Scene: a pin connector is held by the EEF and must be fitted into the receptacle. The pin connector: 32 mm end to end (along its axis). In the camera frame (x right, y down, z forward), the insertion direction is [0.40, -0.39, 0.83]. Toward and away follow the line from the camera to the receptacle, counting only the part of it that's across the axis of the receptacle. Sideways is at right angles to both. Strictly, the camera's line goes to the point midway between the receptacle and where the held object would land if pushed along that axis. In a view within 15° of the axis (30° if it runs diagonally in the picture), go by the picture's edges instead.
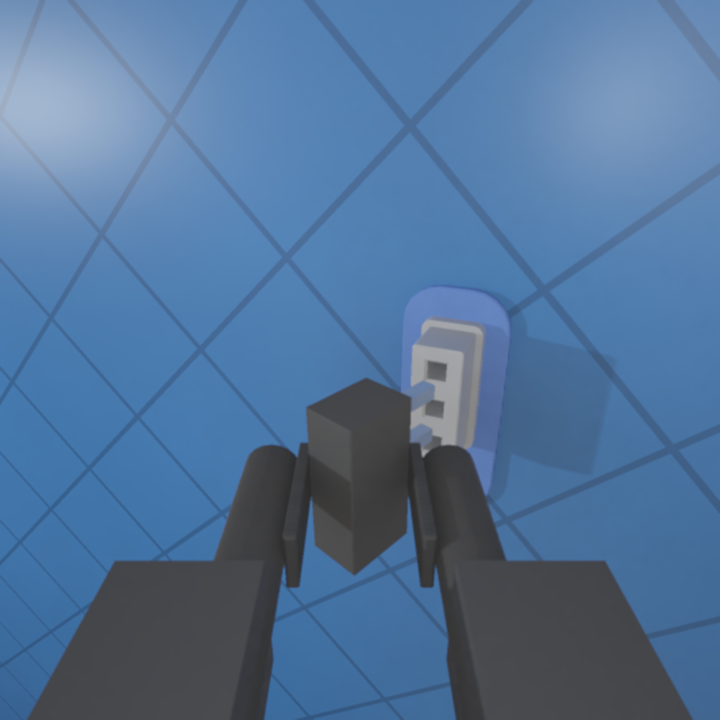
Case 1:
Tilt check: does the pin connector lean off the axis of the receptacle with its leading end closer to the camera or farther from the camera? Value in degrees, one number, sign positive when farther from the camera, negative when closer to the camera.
-9
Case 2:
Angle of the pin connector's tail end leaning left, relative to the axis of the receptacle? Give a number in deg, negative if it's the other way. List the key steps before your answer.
Leading end at [426, 432]
30 mm back along its center line: [338, 489]
If it were straight, that would be at [382, 506]
The difference has a component of 47.0 px left
At about 4.9 px/mm, that's 47.0 / 4.9 = 9.6 mm
Its tail end leans asin(9.6 / 30) = 19° that way, so its leading end points right
Answer: 19
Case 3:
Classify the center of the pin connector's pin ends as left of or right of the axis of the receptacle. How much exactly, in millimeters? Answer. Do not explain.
1.4 mm right
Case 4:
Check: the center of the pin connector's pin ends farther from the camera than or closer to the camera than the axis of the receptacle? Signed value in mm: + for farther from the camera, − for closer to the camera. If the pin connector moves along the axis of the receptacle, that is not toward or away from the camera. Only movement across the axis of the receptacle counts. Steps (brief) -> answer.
Leading end at [426, 432], receptacle at [433, 409]
Gap along the axis ≈ 22.1 mm
Pushed straight in, it lands at [449, 392]
Its miss has a component of 23.1 px closer to the camera
Scale that way ≈ 2.98 px/mm
Offset = 23.1 / 2.98 = 7.8 mm
Answer: -7.8
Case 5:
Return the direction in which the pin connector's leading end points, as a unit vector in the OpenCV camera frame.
[0.70, -0.32, 0.64]
